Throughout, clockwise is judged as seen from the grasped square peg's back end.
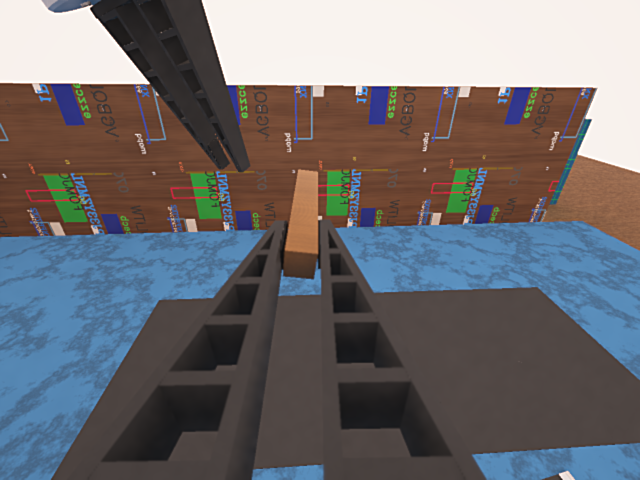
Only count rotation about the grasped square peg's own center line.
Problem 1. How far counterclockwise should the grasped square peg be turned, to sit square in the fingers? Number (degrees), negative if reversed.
8
